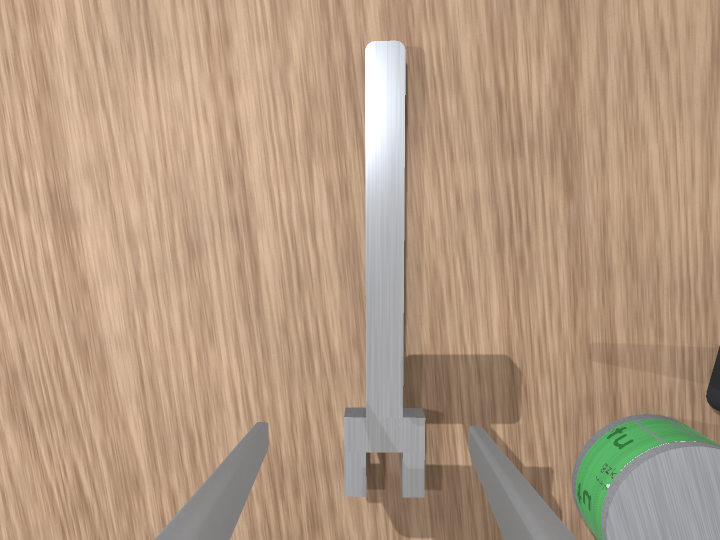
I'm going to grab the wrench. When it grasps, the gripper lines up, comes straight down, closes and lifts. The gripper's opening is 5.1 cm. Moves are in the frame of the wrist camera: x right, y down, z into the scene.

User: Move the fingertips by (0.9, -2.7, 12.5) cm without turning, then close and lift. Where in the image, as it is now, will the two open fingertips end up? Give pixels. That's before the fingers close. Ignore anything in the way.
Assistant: (334, 296) and (423, 297)

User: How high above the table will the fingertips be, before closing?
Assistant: 0.4 cm

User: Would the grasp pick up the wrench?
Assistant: Yes
